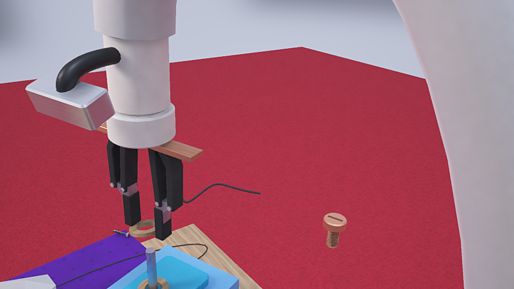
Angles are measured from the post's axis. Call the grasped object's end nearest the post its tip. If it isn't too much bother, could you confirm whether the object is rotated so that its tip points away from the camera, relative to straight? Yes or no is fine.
No

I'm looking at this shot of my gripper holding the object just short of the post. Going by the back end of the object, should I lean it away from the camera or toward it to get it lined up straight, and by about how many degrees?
Toward the camera, 11°

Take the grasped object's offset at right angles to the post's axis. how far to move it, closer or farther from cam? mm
farther, 5.8 mm

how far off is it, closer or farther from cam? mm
closer, 5.8 mm

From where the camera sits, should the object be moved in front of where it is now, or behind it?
behind

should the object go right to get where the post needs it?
yes

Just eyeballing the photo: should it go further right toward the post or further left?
It should go further right.

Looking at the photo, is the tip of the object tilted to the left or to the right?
To the right.
